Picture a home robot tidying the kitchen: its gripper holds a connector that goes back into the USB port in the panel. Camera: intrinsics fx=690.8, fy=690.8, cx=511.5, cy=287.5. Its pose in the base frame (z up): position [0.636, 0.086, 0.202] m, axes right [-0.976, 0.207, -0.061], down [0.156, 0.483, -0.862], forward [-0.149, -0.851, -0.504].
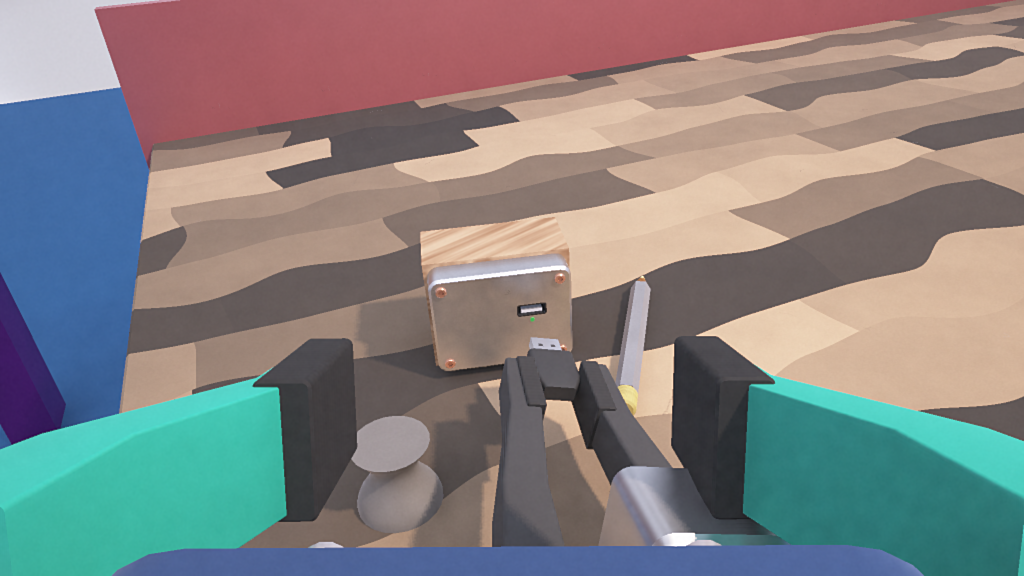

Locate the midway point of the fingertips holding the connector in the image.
(552,378)
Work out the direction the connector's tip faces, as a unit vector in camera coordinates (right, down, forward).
[-0.13, -0.47, 0.87]
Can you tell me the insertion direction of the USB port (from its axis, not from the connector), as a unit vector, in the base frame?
[-0.08, -1.00, 0.00]
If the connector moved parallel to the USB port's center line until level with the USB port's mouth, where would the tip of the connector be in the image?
(533,309)
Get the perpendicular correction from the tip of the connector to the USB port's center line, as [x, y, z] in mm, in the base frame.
[0.7, -0.1, 0.0]
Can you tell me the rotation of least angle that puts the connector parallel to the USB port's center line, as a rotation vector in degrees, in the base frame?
[-1, 0, 0]
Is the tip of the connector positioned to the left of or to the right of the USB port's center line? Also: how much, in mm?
1 mm right
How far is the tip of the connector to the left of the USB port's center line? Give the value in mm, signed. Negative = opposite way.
-1
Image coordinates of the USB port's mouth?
(531,309)
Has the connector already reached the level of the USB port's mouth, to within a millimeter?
No
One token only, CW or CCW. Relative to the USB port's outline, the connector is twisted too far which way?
CW
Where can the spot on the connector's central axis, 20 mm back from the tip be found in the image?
(551,369)
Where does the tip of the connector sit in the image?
(543,342)
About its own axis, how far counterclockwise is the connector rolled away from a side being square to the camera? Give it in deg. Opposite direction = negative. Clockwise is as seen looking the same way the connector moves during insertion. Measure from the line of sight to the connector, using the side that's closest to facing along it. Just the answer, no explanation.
-26
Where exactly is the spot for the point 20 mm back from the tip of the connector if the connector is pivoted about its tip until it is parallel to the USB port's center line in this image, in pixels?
(552,370)
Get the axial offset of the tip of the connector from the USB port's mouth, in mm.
27
